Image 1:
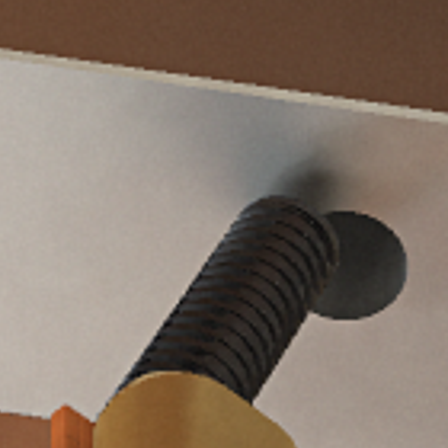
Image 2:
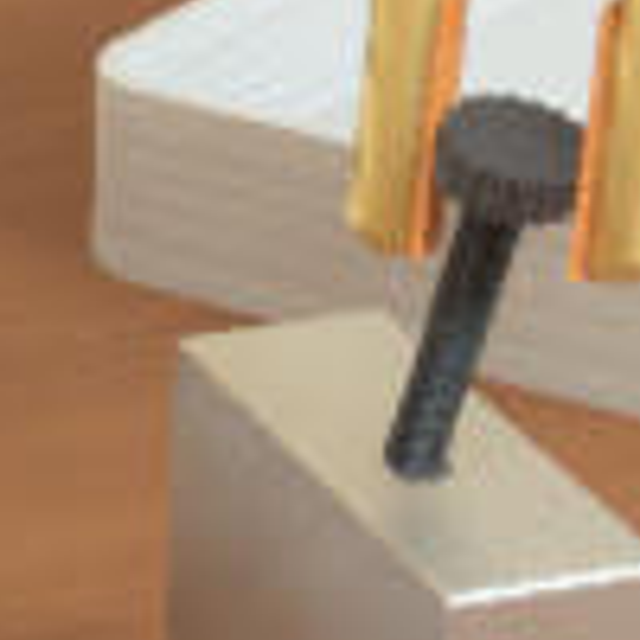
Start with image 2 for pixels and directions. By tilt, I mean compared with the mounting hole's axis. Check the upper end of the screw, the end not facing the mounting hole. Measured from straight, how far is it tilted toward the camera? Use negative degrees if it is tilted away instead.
12°
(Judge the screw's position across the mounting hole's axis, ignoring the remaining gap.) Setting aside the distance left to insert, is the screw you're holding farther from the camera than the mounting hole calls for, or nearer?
Nearer
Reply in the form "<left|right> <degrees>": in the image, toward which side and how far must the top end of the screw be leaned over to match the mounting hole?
left 12
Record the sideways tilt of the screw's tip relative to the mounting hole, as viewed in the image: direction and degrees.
Left, 12°
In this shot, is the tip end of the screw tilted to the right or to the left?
It's tilted to the left.
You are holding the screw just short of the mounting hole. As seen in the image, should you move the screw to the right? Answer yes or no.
Yes
